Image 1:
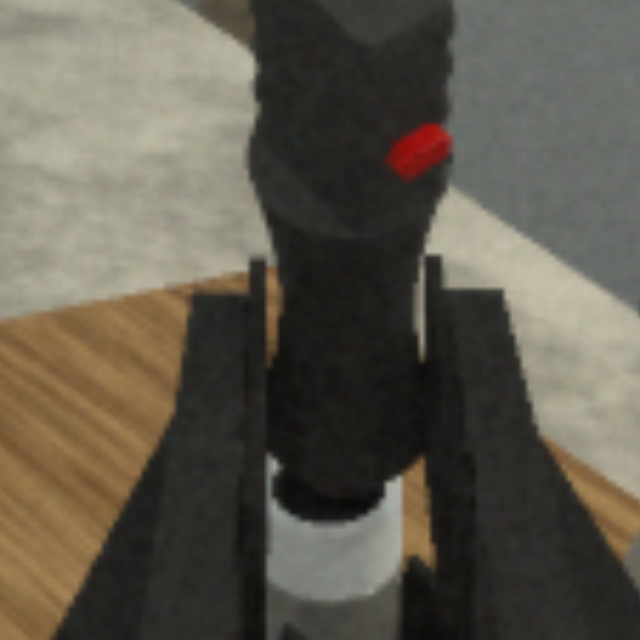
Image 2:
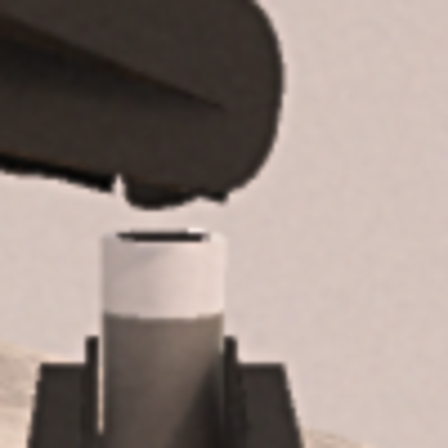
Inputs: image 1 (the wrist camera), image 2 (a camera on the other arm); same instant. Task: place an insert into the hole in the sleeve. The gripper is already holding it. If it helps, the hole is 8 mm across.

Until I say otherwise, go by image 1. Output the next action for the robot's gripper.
Tilt the insert's rear end 17° away from the camera, pivoting on its tip. Shift the insert 1.3 mm left and 1.2 mm away from the camera. Then guide it straight in.
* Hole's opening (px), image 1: (328, 485)
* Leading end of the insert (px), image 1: (346, 456)
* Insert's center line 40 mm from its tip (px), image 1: (349, 102)
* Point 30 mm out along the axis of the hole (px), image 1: (328, 153)
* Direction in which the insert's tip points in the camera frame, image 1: [0.01, 0.58, 0.82]
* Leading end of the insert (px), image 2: (167, 195)
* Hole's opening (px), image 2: (163, 236)
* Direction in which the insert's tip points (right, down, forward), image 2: [0.17, 0.89, 0.42]
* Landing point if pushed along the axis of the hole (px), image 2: (166, 238)
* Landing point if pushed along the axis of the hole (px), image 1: (346, 496)
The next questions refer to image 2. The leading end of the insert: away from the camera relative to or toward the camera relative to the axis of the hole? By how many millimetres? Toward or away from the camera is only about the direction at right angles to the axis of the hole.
Toward, 1.8 mm
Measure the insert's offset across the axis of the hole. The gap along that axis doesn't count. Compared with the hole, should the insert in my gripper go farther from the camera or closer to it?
It should go farther from the camera.
